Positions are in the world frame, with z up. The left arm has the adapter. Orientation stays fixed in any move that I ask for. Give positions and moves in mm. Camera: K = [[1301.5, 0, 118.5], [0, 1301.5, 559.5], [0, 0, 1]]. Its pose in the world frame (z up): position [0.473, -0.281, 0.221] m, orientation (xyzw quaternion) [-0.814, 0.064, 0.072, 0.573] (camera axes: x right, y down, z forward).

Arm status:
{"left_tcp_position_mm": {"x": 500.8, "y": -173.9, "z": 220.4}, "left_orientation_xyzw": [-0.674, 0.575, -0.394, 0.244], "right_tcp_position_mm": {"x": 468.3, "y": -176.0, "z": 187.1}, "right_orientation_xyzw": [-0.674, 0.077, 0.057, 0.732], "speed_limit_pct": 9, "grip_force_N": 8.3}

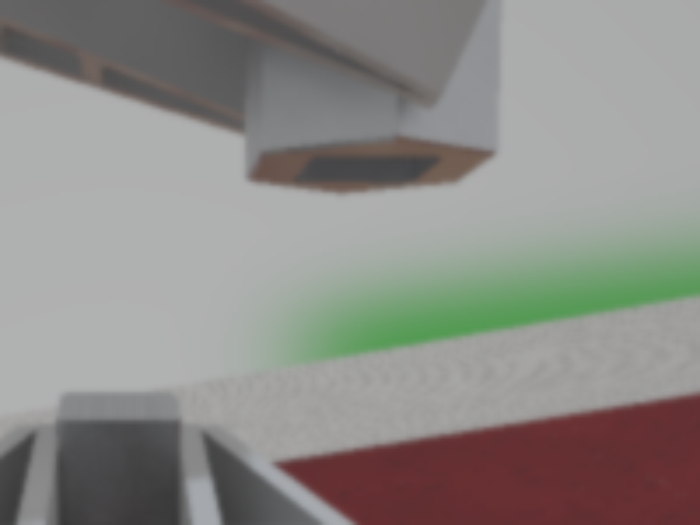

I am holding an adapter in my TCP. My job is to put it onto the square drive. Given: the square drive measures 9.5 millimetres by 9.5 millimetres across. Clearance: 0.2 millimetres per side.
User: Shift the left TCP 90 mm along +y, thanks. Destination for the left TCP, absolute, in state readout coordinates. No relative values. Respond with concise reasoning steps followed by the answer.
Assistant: Now at {"x": 500.8, "y": -173.9, "z": 220.4}
Move by {"x": 0.0, "y": 90.0, "z": 0.0}
x: 500.8 + 0.0 = 500.8
y: -173.9 + 90.0 = -83.9
z: 220.4 + 0.0 = 220.4
=> {"x": 500.8, "y": -83.9, "z": 220.4}
